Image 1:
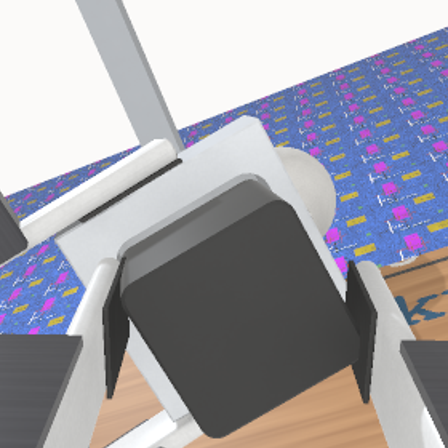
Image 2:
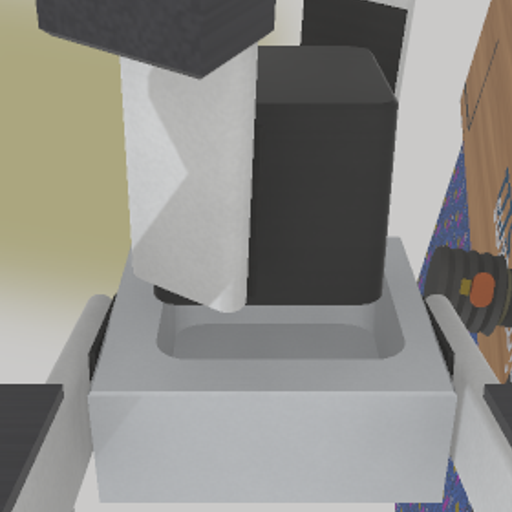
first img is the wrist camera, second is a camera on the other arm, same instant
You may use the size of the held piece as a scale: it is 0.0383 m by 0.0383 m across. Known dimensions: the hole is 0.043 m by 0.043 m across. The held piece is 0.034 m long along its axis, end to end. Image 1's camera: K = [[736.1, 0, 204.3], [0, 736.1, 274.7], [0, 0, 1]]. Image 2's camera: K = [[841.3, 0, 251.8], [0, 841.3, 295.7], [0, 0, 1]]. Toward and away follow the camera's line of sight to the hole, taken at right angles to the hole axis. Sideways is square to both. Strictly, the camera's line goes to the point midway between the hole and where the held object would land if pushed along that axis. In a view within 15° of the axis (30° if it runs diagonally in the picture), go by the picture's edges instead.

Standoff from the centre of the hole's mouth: 8.7 mm
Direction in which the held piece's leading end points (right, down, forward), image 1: [-0.11, -0.25, 0.96]
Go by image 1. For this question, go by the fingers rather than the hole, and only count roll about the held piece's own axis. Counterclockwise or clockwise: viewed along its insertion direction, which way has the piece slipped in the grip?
It has slipped counterclockwise in the grip.
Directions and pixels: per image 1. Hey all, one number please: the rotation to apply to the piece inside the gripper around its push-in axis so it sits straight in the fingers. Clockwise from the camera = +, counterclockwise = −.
30.1°
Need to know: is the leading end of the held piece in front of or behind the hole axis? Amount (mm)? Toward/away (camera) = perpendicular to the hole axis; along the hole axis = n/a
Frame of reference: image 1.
2.3 mm in front
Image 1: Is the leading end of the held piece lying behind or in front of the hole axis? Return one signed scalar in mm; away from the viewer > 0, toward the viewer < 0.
-2.3
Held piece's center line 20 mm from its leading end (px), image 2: (267, 151)
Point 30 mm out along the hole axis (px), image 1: (242, 315)
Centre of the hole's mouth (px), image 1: (224, 280)
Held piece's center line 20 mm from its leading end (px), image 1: (236, 305)
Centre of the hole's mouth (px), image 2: (278, 296)
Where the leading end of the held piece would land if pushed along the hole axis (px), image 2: (266, 296)
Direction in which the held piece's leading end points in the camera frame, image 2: [0.00, 0.87, 0.49]
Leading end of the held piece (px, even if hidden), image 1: (224, 281)
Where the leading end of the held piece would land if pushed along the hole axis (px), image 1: (219, 272)
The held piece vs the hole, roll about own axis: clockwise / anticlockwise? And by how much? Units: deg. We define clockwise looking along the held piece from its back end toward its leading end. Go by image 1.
0.0°
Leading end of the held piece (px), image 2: (266, 255)
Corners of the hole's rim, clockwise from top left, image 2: (173, 247), (377, 247), (410, 359), (152, 359)
